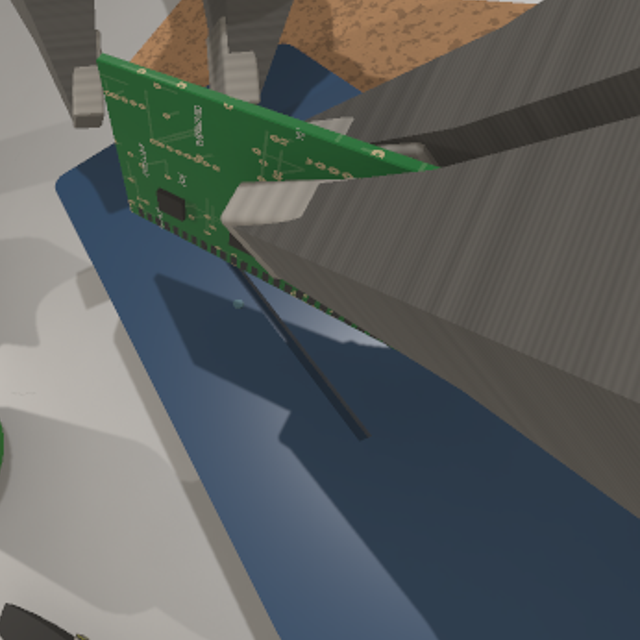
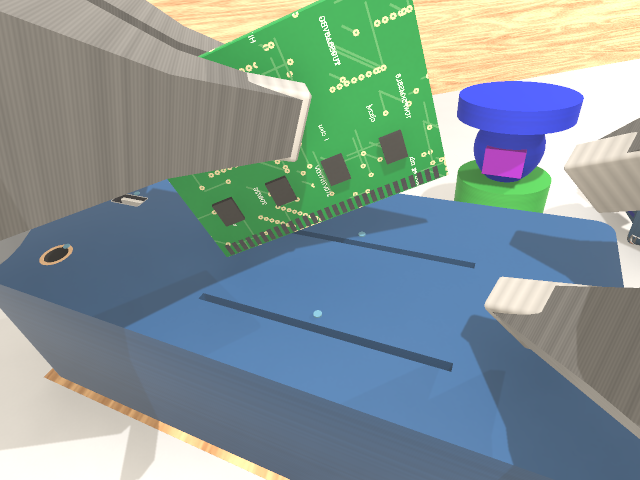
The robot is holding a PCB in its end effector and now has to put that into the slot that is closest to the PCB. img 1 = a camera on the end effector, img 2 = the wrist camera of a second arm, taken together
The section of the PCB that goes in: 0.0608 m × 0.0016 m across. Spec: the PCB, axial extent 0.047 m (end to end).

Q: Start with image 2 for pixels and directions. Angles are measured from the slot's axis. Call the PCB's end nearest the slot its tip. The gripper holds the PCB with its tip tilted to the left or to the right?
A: The tip is tilted to the right.
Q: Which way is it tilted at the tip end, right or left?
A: right
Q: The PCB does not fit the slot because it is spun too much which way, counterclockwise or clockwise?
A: counterclockwise
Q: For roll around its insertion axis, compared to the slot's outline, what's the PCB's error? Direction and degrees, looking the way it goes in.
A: Counterclockwise 30°
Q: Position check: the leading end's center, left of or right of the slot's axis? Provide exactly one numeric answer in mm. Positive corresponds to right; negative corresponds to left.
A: -5.9
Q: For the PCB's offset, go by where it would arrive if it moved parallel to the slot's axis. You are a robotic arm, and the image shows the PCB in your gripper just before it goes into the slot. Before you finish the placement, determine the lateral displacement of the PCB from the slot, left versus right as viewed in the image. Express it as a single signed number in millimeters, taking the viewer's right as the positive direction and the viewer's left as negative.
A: -5.9 mm
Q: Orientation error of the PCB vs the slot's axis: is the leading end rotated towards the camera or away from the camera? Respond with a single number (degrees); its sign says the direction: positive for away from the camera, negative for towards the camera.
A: 4
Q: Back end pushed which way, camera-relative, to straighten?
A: Away from the camera.
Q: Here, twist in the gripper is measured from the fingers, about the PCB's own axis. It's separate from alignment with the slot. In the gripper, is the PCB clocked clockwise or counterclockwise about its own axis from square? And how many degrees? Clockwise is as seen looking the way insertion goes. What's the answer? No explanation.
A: Clockwise, 6°
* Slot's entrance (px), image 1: [256, 295]
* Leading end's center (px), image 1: [275, 283]
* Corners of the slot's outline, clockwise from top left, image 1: [181, 204], [189, 199], [369, 432], [357, 438]
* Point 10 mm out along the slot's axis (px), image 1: [244, 271]
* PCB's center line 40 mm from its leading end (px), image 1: [302, 161]
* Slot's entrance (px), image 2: [357, 243]
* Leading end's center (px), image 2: [332, 216]
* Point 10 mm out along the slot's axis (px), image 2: [355, 213]
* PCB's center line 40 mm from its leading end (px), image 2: [263, 69]
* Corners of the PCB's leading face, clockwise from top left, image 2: [230, 252], [442, 173], [444, 176], [230, 256]
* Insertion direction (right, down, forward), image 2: [0.11, 0.77, 0.62]
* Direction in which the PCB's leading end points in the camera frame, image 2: [0.36, 0.68, 0.64]
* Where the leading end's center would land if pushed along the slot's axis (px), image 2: [335, 246]
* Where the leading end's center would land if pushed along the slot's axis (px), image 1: [286, 308]
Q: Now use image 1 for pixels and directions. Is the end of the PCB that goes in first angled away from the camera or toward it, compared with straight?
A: away
